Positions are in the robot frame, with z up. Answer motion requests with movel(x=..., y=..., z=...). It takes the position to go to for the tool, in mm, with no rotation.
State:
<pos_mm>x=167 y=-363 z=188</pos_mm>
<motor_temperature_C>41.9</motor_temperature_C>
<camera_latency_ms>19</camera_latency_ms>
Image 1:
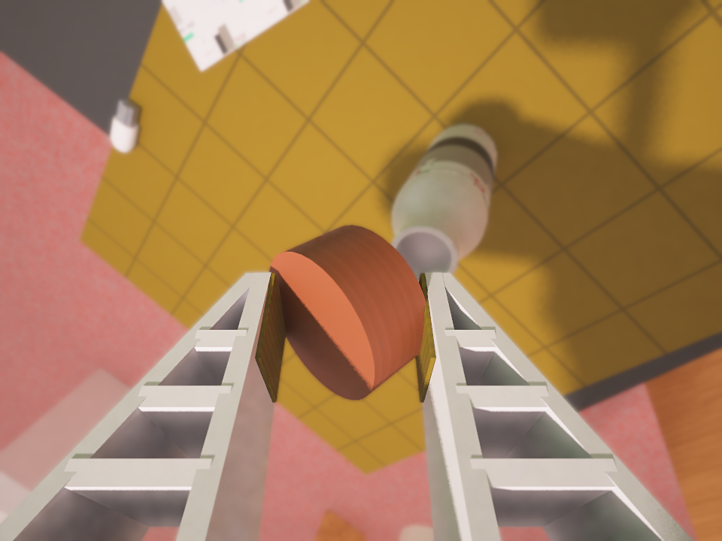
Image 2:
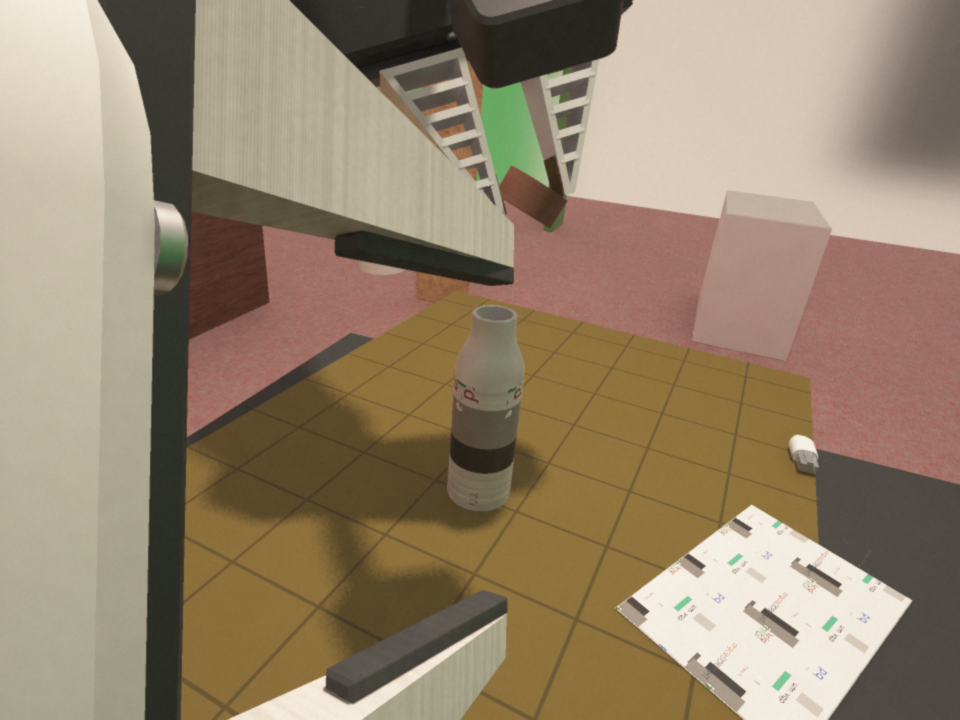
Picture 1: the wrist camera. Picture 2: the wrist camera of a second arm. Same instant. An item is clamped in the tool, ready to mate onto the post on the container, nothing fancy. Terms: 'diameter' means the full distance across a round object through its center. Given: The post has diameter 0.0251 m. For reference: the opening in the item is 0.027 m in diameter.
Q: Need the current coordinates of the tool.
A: x=167 y=-363 z=188

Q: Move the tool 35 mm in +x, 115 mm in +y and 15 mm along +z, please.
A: movel(x=202, y=-248, z=203)
